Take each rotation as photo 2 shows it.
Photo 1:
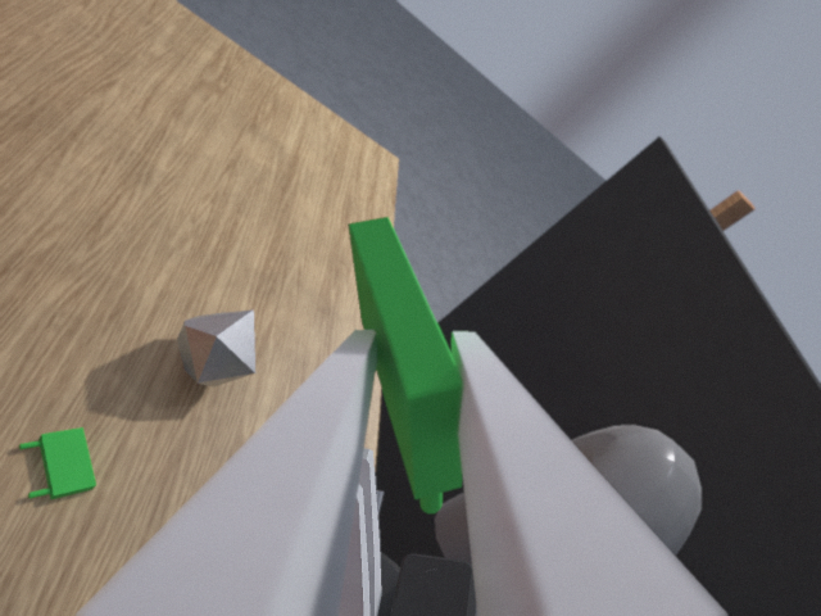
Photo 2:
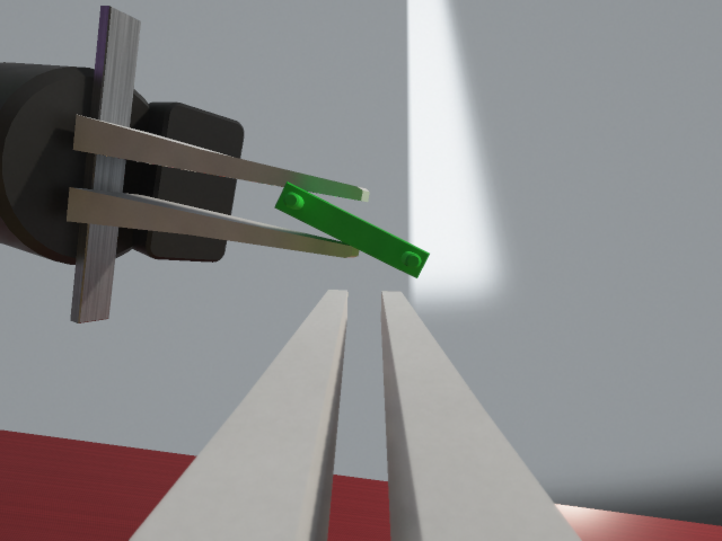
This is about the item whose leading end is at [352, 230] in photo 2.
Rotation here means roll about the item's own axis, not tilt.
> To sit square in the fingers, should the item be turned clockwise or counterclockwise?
Counterclockwise
